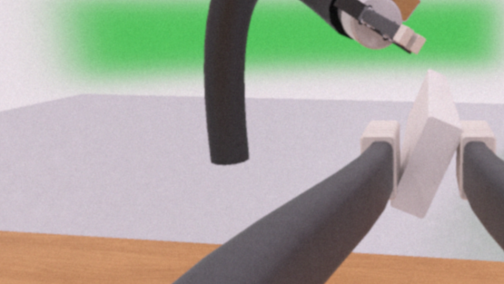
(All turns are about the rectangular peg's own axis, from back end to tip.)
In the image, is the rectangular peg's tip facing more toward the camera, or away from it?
Away
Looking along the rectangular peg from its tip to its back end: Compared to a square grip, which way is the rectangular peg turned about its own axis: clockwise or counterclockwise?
Counterclockwise
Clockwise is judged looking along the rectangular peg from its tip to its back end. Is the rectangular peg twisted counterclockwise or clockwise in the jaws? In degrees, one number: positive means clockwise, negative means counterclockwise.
-23
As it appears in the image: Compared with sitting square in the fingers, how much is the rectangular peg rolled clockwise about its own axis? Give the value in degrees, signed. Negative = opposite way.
+23
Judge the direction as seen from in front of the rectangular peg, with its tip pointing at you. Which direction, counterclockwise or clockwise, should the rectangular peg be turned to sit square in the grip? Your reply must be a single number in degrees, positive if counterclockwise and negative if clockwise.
-23
